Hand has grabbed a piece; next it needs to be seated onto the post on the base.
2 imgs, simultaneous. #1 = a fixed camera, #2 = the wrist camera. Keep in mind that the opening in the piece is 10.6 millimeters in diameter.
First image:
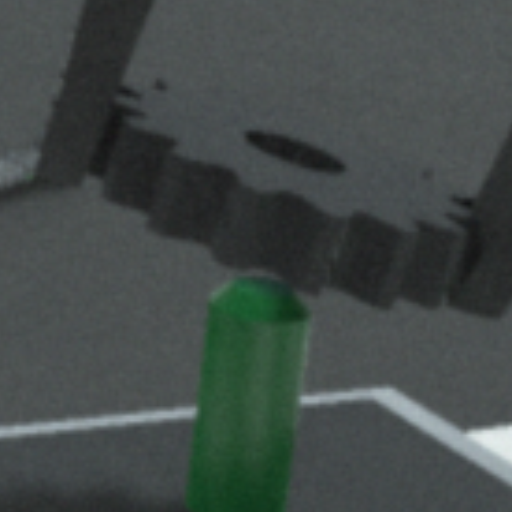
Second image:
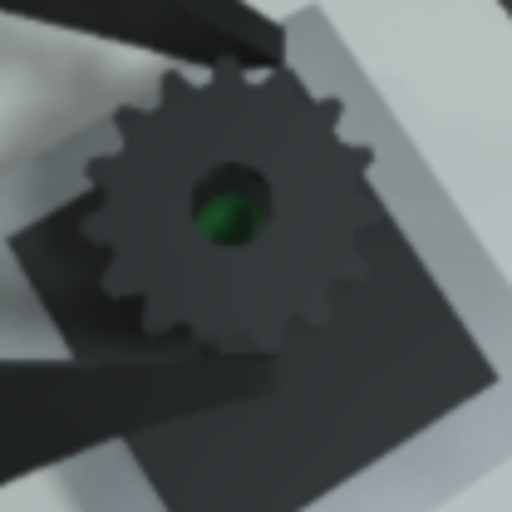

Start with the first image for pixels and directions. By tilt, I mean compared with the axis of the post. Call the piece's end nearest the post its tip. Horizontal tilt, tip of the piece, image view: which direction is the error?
Left
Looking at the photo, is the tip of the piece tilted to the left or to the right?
To the left.
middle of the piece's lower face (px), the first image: (269, 225)
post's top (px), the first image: (262, 286)
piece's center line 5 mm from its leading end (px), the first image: (285, 179)
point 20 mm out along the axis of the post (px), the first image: (286, 92)
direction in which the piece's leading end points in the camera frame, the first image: [-0.27, 0.93, 0.26]
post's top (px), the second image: (231, 225)
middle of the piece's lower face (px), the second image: (231, 211)
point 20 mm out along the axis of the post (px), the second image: (230, 177)
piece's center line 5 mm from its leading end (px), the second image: (231, 207)
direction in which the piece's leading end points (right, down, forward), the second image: [-0.21, 0.00, 0.98]
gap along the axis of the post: 6.3 mm
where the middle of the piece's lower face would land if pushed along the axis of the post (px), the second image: (231, 225)
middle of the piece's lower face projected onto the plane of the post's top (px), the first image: (261, 286)
